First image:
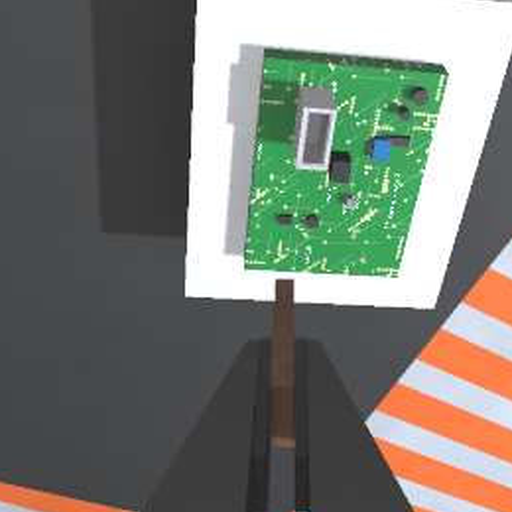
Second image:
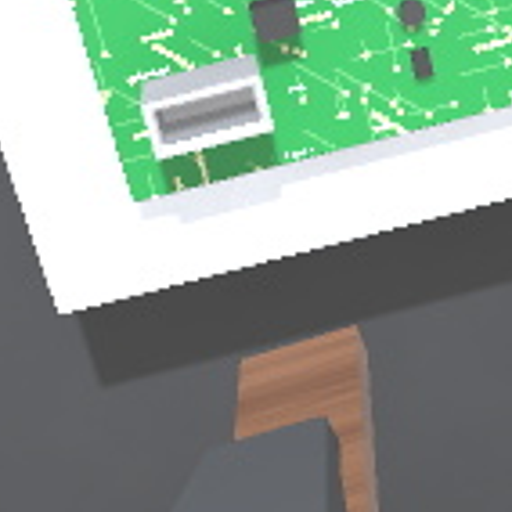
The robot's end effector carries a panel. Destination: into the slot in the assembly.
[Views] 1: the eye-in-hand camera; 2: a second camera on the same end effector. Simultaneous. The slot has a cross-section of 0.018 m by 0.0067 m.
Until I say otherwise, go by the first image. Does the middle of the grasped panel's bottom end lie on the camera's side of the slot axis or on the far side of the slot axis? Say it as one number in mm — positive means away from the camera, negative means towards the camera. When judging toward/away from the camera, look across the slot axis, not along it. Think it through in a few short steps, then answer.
The first image: tip at (285, 306), slot at (315, 140)
The second image: tip at (304, 355), slot at (208, 117)
Let g be the gap along the axis, d the offset away from the first image's camera, and s the offset to the right in the first image
s ≈ -14.5 mm
In the first image it looks 38.0 mm out along the axis: 0.47 g + 0.88 d + 0.06 s = 38.0
In the second image it looks 9.6 mm across the axis (right is positive): 0.92 d - 0.4 s = 9.6
Solving: g = 75.0 mm, d = 4.1 mm
Final answer: 4.1
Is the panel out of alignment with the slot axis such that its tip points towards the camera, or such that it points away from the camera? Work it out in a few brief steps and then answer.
Tip at (285, 306)
30 mm back along its center line: (283, 387)
If it were straight, that would be at (293, 401)
The difference has a component of 13.6 px towards the camera
At about 3.33 px/mm, that's 13.6 / 3.33 = 4.1 mm
Its rear end leans asin(4.1 / 30) = 8° that way, so its tip points away from the camera
Final answer: Away
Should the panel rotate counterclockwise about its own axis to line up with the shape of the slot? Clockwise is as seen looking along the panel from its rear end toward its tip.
No
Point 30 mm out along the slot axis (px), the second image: (213, 171)
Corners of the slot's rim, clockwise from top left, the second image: (154, 113), (252, 88), (261, 122), (164, 147)
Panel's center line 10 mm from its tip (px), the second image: (303, 399)
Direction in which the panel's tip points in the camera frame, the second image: [0.00, -0.47, 0.88]
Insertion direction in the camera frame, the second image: [-0.10, -0.37, 0.92]
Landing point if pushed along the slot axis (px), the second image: (265, 174)
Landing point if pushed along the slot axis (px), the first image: (273, 157)
